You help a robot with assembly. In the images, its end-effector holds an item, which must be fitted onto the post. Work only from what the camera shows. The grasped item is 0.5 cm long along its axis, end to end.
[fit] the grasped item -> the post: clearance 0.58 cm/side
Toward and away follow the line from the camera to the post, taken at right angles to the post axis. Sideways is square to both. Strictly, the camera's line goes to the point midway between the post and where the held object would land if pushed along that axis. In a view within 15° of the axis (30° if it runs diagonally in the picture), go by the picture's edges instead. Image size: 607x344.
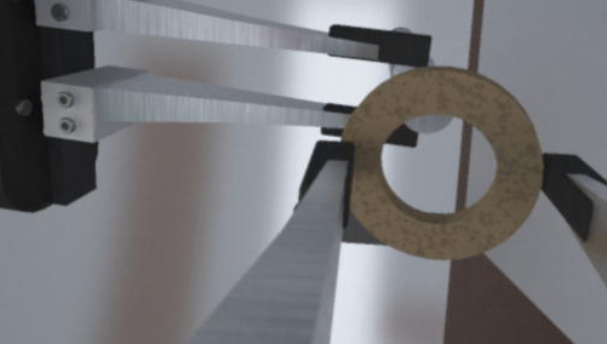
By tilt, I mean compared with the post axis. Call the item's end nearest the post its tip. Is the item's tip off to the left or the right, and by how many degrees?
The right, 11°
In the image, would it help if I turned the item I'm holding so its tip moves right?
No
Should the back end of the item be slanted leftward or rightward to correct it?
It should be slanted rightward.
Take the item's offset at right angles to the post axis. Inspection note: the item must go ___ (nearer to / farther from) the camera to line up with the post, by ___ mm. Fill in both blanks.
Nearer to, 8.7 mm
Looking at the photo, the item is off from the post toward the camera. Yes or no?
No
